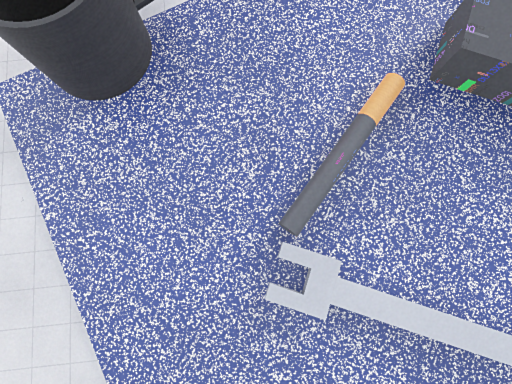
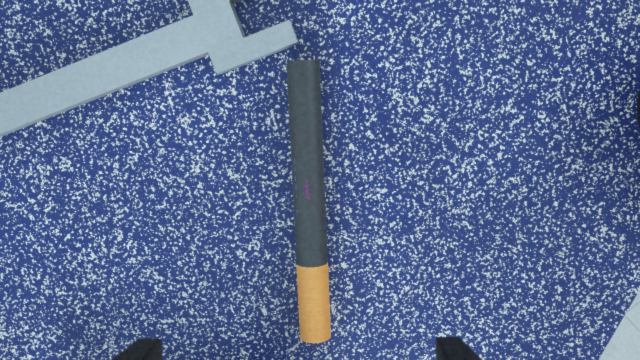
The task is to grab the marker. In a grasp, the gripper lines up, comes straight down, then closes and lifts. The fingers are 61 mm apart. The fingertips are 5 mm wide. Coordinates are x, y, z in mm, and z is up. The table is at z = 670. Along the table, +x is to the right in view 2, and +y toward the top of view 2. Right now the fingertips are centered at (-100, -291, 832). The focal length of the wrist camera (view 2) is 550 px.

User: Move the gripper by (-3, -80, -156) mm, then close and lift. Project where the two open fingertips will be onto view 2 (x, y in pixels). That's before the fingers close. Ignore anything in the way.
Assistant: (257, 350) and (372, 349)

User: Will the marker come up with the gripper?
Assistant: No.
